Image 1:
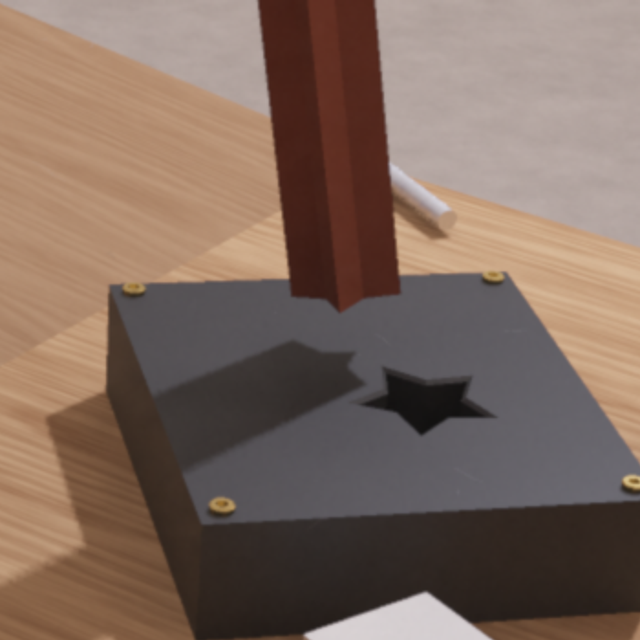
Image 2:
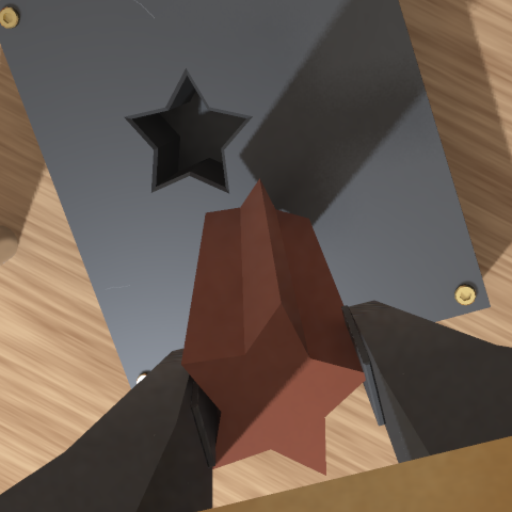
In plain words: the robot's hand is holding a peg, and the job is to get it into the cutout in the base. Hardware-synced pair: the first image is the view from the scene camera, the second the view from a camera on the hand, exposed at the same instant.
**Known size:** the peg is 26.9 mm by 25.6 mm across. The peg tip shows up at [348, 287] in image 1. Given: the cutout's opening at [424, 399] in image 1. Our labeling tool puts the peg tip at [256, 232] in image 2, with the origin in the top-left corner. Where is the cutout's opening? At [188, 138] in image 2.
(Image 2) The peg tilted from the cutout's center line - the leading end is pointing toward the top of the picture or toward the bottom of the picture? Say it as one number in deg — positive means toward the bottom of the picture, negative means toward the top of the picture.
1

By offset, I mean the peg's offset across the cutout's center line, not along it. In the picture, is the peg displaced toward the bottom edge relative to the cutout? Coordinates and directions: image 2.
Yes

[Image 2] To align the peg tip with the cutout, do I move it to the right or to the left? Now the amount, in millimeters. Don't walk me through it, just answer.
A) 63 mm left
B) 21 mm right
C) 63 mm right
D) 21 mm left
D

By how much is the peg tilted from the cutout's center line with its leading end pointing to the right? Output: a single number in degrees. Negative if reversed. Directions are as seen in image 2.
-10

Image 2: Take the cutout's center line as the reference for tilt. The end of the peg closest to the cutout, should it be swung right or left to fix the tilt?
It should be swung right.

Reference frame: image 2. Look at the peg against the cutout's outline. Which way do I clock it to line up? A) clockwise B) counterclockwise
B
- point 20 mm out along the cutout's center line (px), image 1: [432, 322]
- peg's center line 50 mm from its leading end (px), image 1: [328, 89]
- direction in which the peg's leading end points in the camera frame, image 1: [0.10, 0.83, 0.55]
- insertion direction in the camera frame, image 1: [-0.07, 0.83, 0.55]
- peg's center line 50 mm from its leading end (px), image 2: [261, 280]
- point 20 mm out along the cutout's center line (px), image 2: [171, 147]
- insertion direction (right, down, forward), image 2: [0.17, -0.24, 0.96]
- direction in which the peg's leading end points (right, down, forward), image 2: [0.00, -0.23, 0.97]
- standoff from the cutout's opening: 16 mm
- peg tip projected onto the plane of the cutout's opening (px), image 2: [265, 219]
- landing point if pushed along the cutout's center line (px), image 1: [343, 349]
